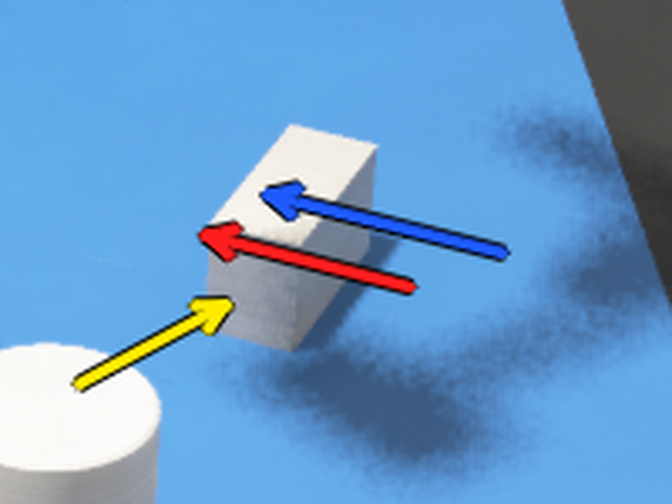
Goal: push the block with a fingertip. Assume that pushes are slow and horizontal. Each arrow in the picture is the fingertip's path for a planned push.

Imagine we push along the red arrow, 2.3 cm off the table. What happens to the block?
It slides, and turns clockwise by about 60° (seen from above).
